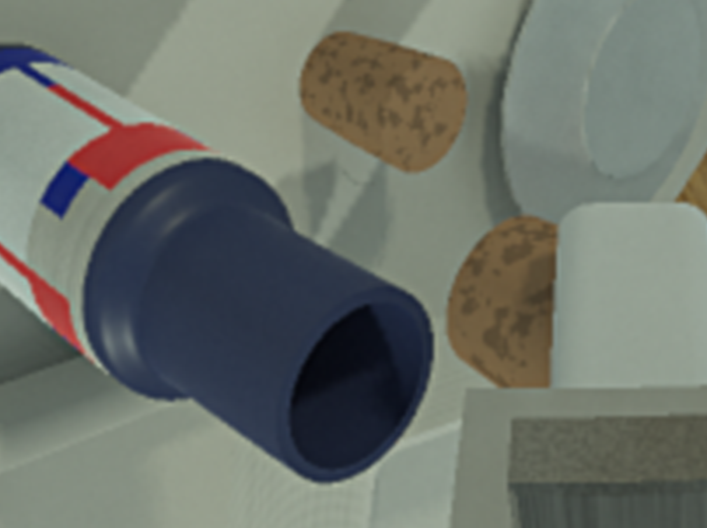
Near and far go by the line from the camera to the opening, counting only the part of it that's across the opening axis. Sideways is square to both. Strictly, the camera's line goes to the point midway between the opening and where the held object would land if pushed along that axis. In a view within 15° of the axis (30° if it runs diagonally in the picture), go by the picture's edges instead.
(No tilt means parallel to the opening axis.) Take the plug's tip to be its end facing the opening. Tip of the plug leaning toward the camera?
No
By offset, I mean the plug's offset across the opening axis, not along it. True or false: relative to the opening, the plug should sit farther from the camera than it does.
False
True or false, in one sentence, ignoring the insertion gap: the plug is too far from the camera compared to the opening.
True, it is too far from the camera.
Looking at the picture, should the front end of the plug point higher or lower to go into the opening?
lower
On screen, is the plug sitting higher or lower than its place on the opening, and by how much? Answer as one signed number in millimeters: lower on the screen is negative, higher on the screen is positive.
+21.4 mm
